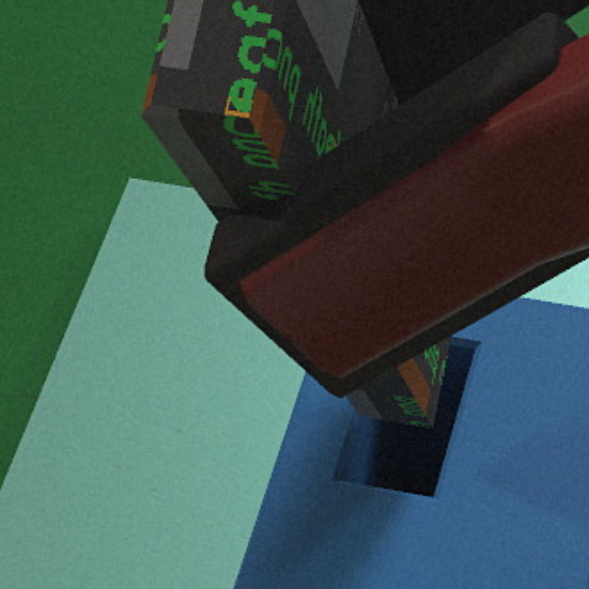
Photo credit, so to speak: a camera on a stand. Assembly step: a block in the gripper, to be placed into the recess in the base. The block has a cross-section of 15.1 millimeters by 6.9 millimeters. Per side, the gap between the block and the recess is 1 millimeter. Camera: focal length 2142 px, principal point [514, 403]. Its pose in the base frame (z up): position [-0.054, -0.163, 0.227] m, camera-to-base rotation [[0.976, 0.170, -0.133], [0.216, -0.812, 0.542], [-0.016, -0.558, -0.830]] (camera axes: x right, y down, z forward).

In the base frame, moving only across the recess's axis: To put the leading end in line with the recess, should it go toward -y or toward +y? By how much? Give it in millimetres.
-y, 2.6 mm
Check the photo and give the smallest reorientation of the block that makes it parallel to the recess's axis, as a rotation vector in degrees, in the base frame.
[-21, 0, 0]
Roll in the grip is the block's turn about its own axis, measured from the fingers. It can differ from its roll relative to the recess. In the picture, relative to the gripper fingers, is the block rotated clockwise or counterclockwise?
It's rotated clockwise.
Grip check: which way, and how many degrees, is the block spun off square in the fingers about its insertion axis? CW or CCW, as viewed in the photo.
CW 10°
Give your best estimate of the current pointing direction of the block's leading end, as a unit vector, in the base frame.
[-0.01, 0.37, -0.93]
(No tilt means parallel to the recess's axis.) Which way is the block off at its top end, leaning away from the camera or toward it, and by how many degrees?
Toward the camera, 21°
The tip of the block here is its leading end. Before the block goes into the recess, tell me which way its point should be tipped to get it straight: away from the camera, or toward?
Toward
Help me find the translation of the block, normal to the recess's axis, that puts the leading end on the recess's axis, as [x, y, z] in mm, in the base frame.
[-0.2, -2.6, 0.0]
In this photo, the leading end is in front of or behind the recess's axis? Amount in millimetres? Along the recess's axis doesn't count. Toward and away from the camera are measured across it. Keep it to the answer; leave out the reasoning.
Behind, 2.4 mm
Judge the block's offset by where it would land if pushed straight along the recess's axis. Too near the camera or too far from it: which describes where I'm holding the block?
Too far from it.
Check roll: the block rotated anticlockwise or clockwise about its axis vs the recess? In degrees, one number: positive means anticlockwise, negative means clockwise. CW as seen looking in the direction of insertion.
1
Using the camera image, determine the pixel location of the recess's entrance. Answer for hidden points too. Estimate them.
[408, 410]
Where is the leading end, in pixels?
[413, 344]
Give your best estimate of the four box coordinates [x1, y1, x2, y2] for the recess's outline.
[339, 330, 475, 494]
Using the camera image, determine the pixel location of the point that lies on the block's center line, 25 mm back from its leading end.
[372, 268]
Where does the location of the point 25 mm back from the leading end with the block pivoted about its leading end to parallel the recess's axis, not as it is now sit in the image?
[396, 169]
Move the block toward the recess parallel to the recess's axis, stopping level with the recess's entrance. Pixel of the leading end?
[417, 388]
